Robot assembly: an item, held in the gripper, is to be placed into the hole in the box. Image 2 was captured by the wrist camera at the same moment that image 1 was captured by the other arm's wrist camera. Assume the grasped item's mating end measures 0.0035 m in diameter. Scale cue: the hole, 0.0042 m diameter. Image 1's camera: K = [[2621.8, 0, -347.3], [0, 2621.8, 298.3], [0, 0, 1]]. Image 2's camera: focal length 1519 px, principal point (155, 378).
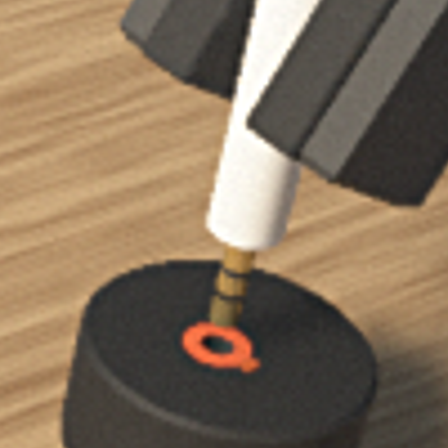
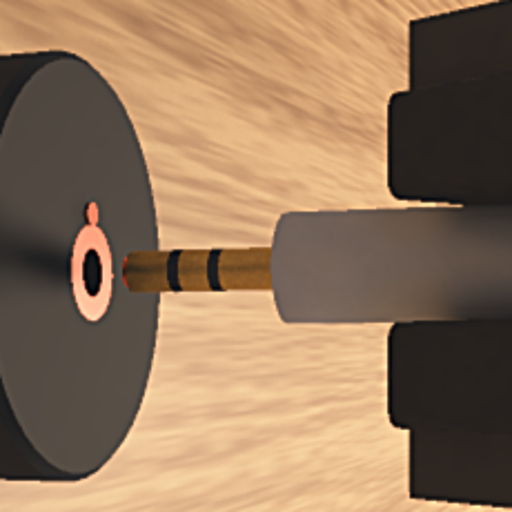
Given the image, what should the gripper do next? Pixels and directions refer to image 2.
It's lined up and straight, so guide it straight in.
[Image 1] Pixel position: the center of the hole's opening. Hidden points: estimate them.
(217, 345)
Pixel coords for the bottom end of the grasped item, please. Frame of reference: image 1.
(223, 322)
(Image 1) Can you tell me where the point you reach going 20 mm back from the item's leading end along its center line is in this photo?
(256, 184)
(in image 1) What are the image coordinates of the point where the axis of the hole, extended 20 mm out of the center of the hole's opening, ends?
(251, 208)
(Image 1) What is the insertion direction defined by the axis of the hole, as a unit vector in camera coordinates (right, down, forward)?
[-0.07, 0.80, 0.59]
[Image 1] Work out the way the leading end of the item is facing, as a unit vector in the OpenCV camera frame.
[-0.06, 0.80, 0.59]
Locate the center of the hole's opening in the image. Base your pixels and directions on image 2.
(92, 272)
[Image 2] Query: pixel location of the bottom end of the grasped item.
(127, 272)
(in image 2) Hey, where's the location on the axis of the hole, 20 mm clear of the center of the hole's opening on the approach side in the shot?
(319, 266)
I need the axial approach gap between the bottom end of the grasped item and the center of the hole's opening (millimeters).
3.3 mm
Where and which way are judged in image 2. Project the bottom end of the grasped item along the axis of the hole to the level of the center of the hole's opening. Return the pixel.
(91, 272)
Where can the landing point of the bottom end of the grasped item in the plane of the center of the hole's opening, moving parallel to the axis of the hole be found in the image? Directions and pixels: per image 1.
(217, 344)
